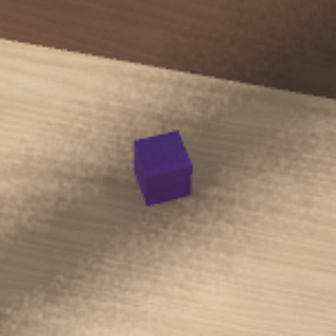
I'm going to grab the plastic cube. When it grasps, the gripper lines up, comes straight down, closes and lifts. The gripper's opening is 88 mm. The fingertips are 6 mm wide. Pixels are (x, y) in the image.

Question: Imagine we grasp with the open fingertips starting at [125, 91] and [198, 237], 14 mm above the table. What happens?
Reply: It's held firmly, and lifts cleanly.
